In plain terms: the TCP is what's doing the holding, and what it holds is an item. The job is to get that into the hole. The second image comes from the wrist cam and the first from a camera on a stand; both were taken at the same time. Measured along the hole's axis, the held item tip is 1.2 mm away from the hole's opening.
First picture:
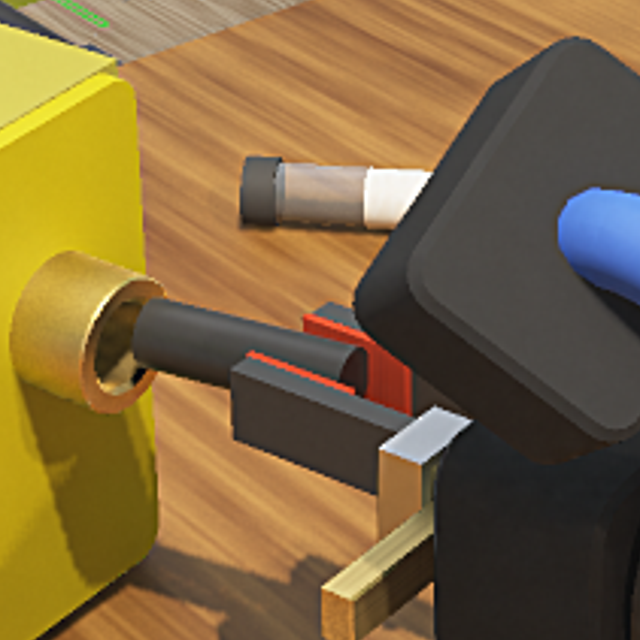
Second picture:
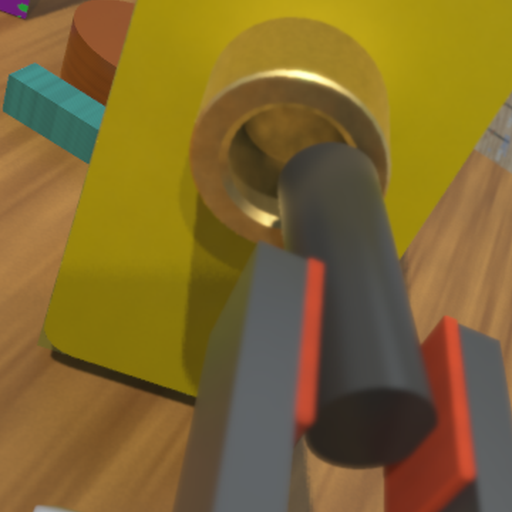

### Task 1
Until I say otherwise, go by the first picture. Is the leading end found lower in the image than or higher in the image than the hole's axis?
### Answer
higher

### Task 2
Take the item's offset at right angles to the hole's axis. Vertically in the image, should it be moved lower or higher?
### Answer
Lower

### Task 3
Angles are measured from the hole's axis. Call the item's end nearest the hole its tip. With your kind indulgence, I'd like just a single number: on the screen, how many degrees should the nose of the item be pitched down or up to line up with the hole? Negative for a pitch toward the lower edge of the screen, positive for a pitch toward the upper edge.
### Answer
+6°

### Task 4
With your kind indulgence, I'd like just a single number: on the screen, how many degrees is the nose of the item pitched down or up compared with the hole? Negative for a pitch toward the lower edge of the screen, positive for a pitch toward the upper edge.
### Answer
-6°

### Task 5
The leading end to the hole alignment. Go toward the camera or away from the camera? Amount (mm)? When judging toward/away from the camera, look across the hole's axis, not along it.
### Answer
toward, 3.5 mm

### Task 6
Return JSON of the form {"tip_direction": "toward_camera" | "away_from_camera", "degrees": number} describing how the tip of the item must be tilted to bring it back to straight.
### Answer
{"tip_direction": "away_from_camera", "degrees": 7}
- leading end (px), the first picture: (150, 332)
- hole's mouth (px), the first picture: (127, 346)
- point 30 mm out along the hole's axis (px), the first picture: (265, 398)
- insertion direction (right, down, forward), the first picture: [-0.71, -0.25, 0.66]
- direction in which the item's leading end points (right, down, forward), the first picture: [-0.81, -0.19, 0.55]
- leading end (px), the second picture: (328, 186)
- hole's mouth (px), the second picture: (290, 170)
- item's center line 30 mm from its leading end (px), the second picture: (359, 359)
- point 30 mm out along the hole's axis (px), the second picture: (269, 327)
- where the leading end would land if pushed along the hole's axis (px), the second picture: (328, 182)
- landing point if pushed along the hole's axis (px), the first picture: (145, 330)
